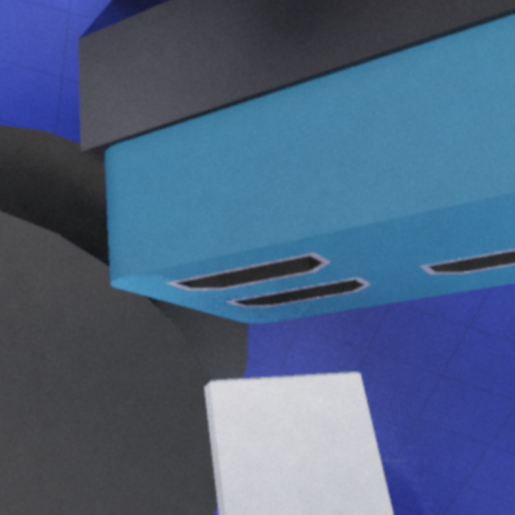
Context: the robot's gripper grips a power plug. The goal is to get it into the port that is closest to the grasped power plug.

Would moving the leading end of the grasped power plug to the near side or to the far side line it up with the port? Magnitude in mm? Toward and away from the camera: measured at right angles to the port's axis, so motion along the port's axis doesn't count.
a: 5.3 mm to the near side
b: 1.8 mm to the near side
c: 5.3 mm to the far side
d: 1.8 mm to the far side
a

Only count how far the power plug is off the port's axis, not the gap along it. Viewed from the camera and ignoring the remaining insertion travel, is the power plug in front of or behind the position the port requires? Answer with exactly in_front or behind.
behind
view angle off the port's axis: 77.8°
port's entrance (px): [251, 274]

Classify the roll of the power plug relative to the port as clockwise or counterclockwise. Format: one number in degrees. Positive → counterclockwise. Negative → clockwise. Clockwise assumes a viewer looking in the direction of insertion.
-36.0

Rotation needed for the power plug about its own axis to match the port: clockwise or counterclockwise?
counterclockwise

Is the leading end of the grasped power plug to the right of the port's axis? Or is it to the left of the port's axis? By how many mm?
right, 1.2 mm
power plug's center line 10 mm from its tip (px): [293, 469]

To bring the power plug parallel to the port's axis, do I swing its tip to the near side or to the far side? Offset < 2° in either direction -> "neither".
neither
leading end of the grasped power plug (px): [277, 379]
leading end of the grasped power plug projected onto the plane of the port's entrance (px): [261, 282]
